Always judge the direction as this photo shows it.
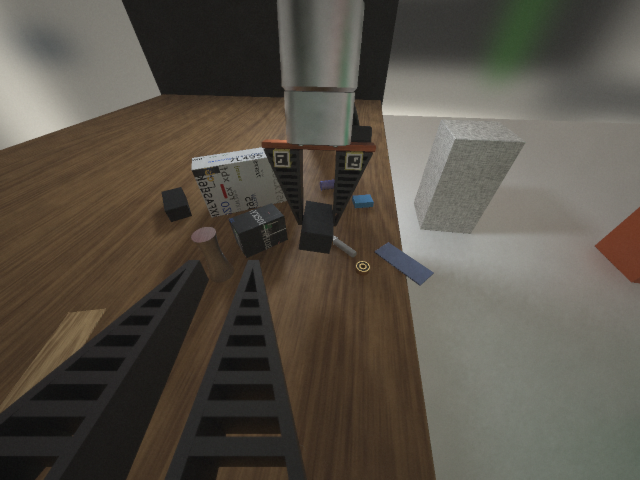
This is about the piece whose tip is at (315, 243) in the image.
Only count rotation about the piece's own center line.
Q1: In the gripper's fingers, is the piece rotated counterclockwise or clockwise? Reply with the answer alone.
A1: Clockwise
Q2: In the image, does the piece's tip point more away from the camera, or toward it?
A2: Toward
